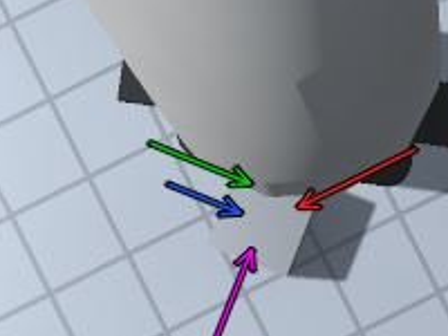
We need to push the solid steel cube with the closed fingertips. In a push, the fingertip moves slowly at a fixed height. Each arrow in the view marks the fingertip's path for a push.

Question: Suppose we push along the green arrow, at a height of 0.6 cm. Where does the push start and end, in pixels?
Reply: From (150, 143) to (249, 183)

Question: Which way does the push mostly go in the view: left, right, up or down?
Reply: right

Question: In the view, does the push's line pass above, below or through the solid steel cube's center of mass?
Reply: Above it

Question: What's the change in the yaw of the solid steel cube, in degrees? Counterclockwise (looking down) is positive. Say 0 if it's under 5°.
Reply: -24
